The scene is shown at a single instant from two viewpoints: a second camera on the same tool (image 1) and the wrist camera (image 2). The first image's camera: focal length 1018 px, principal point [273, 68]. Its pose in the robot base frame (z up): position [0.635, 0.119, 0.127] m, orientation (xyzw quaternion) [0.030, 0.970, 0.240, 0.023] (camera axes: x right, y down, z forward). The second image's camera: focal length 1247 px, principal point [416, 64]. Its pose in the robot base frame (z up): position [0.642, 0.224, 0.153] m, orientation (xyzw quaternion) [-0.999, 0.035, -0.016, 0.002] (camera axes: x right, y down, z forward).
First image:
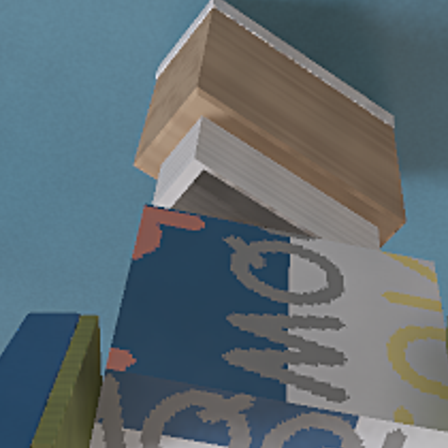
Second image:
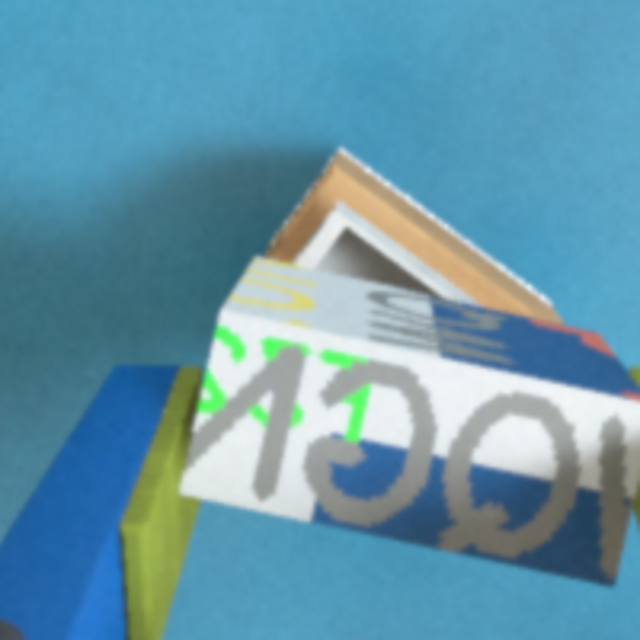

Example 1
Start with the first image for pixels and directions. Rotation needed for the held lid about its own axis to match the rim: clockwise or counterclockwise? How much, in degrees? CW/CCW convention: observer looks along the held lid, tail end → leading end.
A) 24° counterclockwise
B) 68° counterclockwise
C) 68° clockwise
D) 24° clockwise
D
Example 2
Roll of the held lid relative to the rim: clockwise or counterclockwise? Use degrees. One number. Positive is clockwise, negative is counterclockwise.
-24
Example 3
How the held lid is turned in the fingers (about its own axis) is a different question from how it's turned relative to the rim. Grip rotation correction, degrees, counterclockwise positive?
+13°
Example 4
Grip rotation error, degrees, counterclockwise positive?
-13°
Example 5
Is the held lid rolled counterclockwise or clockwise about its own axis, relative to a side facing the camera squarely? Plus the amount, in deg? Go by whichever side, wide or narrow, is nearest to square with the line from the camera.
clockwise, 11°
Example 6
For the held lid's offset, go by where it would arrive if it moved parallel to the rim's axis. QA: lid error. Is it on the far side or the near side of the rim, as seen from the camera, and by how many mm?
Near side, 2 mm
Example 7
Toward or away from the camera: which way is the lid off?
Toward the camera
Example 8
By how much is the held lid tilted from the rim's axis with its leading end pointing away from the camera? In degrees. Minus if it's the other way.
0
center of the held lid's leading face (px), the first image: [277, 279]
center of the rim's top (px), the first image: [268, 243]
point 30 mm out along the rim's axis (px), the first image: [257, 432]
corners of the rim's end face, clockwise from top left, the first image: [194, 158], [382, 276], [336, 321], [150, 209]
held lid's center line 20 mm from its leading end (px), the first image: [272, 409]
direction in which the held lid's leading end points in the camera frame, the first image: [0.03, -0.46, 0.89]
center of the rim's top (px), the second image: [421, 331]
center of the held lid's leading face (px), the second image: [411, 365]
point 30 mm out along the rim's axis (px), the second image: [435, 410]
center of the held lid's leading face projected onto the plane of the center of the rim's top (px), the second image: [408, 345]
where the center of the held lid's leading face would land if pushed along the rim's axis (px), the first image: [278, 233]
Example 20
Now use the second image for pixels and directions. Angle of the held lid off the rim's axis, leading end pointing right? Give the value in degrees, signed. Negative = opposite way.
0
